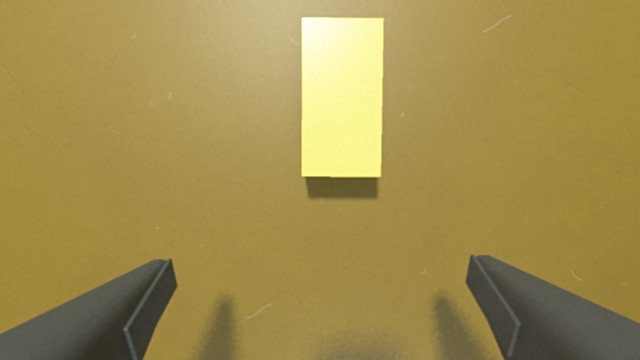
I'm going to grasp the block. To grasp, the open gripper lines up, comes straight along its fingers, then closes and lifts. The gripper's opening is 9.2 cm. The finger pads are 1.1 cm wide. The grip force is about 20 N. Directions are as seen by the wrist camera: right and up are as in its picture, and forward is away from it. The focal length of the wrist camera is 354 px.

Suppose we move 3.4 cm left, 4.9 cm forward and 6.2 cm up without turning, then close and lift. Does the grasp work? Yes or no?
No
